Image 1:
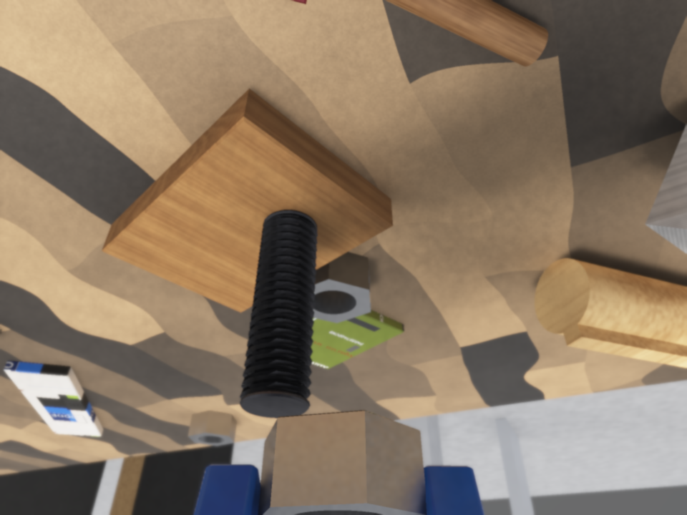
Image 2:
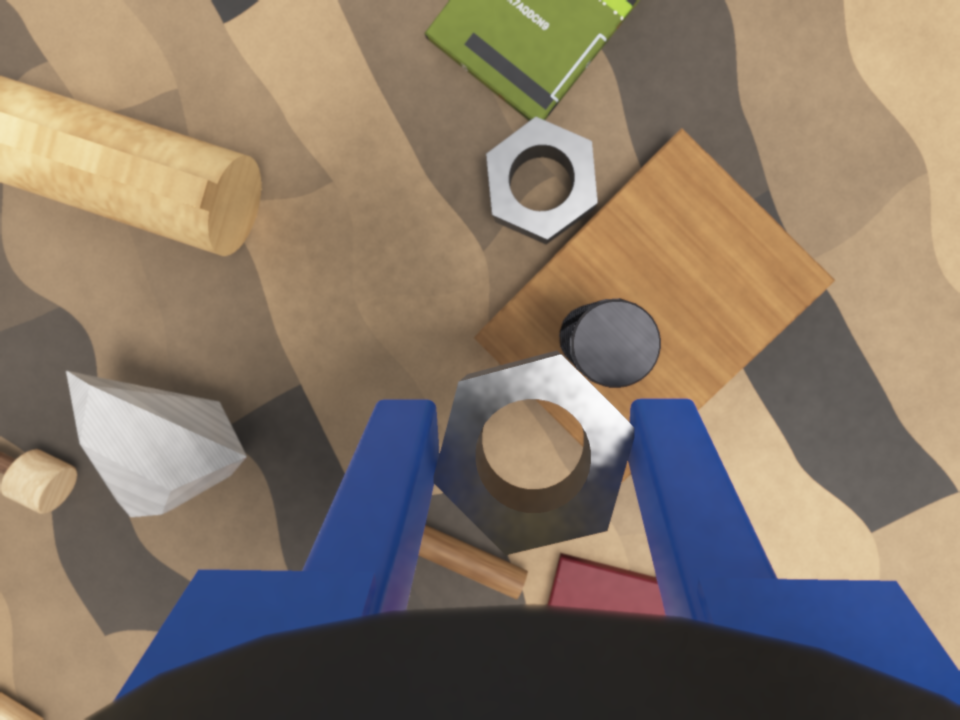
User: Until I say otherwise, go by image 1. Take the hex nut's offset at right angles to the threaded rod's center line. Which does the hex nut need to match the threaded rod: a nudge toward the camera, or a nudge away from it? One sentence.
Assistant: It needs a nudge away from the camera.
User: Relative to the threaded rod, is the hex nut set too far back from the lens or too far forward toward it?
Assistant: Too far forward toward the lens, 19.8 mm.
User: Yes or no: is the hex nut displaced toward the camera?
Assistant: Yes
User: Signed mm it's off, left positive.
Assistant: -16.7 mm
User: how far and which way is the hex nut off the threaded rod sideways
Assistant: 16.7 mm right
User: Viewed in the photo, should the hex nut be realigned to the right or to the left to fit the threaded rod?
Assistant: Left
